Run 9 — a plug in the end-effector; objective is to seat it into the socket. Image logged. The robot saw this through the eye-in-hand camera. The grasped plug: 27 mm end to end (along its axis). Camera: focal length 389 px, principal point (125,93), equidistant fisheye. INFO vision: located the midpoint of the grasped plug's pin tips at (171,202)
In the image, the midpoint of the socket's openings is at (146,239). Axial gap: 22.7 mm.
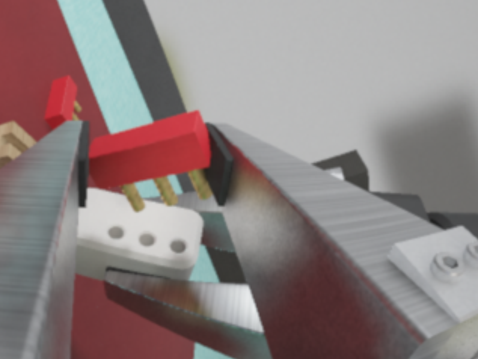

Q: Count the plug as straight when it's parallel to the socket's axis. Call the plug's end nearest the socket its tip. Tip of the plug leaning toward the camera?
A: Yes
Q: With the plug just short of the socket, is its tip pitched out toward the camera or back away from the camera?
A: Out toward the camera
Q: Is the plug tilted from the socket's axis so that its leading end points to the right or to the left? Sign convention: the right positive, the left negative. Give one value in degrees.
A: 29.7
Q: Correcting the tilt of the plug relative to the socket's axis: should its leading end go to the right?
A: No
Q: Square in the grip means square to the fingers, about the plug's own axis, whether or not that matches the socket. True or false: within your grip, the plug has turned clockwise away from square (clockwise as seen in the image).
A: True
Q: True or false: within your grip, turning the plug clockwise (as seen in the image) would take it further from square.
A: True
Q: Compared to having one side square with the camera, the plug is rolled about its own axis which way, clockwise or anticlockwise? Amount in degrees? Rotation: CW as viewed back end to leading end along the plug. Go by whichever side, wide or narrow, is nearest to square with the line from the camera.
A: 25.1° clockwise
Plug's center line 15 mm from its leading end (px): (154,167)
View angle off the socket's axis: 34.8°
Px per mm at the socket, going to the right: 2.7
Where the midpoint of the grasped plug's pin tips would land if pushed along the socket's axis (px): (163,239)
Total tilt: 30.8°
